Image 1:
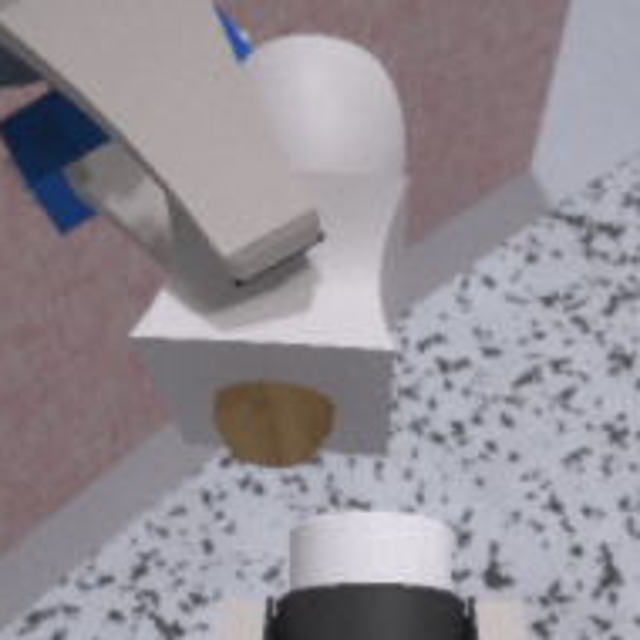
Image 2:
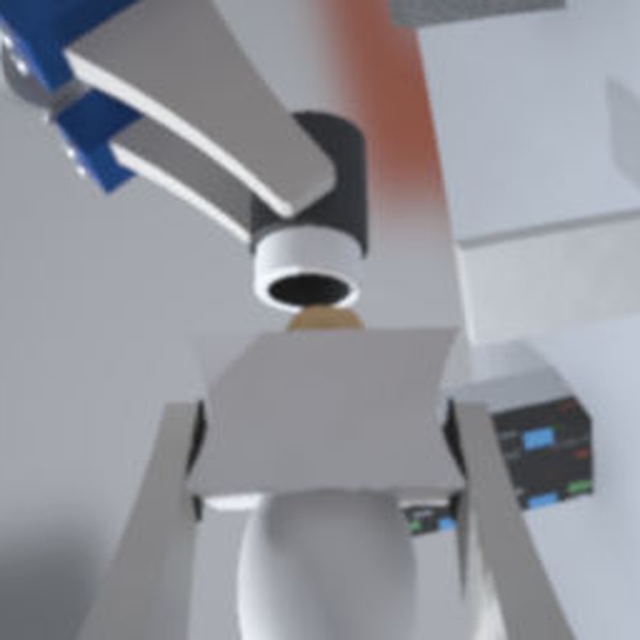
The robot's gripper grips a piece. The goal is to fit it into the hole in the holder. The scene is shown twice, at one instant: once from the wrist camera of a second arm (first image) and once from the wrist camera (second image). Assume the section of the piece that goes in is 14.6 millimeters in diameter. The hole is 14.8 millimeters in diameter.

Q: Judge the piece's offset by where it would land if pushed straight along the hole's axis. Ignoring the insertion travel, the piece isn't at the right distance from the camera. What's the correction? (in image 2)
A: Move it farther from the camera.

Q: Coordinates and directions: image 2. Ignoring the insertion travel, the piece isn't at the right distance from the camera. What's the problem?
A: It's too close to the camera.

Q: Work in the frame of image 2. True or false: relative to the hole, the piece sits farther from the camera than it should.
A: False

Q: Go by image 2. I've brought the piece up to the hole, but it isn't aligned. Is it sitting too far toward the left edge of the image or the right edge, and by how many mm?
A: The right edge, 2.8 mm

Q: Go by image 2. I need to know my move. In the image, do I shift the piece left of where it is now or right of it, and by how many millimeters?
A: Left of it, 2.8 mm

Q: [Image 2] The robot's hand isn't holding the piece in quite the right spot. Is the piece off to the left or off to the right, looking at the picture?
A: It's off to the right.

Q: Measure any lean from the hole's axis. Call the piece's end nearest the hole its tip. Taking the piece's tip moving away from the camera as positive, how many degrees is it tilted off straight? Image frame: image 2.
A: -5°

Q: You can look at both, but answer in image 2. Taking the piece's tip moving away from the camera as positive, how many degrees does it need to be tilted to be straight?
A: 5°
